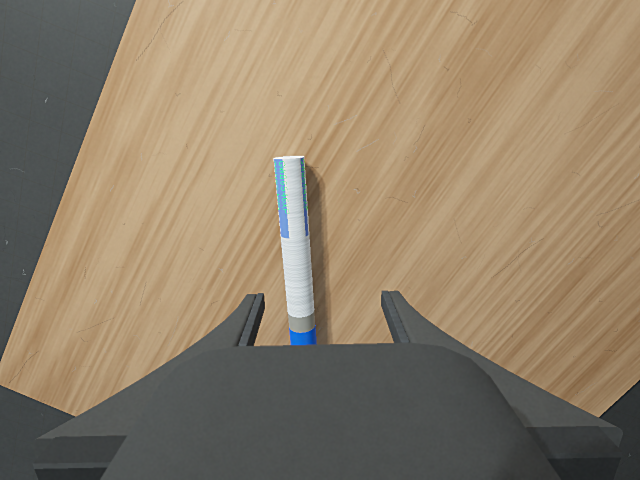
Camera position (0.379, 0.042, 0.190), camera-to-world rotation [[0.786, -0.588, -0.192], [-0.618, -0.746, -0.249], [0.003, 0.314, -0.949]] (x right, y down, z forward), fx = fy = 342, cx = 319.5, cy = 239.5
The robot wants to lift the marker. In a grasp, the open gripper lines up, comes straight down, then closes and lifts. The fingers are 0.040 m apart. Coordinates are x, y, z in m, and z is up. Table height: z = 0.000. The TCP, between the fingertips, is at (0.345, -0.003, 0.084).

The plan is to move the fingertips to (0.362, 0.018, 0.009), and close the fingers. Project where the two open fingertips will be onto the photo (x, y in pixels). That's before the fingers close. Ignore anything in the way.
(284, 186) and (359, 184)

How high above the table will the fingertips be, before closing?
0.009 m

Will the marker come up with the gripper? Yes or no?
No

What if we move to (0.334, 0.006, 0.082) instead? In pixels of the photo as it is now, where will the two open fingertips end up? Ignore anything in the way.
(224, 297) and (338, 294)

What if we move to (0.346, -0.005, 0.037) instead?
(283, 255) and (367, 253)

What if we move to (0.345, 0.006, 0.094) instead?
(241, 295) and (370, 292)
